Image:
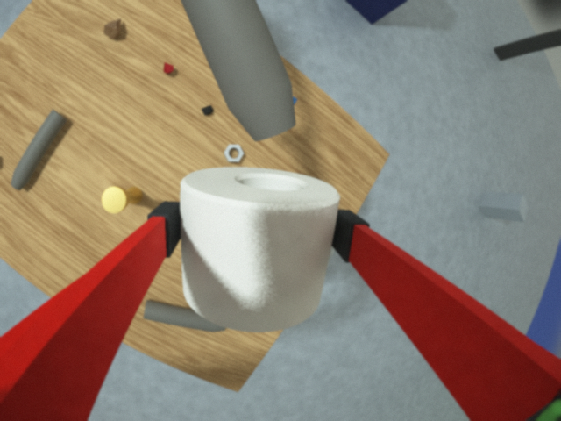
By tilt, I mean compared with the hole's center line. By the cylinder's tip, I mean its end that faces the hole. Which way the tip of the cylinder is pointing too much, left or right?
It points too much to the right.
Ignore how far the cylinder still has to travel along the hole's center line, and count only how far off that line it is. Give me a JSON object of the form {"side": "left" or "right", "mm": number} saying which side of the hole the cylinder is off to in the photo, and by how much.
{"side": "left", "mm": 0.8}
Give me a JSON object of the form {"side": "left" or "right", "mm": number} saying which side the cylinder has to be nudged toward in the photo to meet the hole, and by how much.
{"side": "right", "mm": 0.8}
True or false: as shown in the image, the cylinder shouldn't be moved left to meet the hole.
True
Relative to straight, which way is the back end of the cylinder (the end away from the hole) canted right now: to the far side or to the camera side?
Camera side
